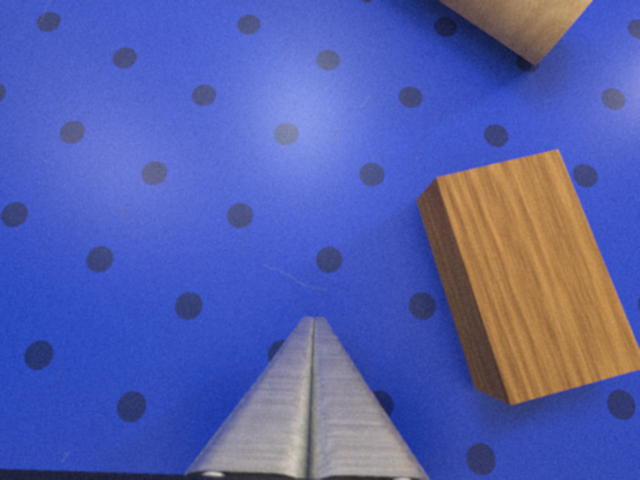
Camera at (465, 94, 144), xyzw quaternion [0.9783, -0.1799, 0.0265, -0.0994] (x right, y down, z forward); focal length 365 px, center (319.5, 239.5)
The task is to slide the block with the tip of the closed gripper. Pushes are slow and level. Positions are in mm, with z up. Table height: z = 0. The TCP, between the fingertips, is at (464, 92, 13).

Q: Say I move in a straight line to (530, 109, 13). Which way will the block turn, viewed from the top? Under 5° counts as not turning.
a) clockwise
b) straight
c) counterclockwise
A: a

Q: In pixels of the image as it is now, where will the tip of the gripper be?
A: (463, 216)

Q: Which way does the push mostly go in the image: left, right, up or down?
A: right

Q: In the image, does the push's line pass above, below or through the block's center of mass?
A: Above it

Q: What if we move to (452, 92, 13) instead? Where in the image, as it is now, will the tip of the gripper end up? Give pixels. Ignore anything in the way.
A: (283, 336)

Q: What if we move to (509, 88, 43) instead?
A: (471, 281)
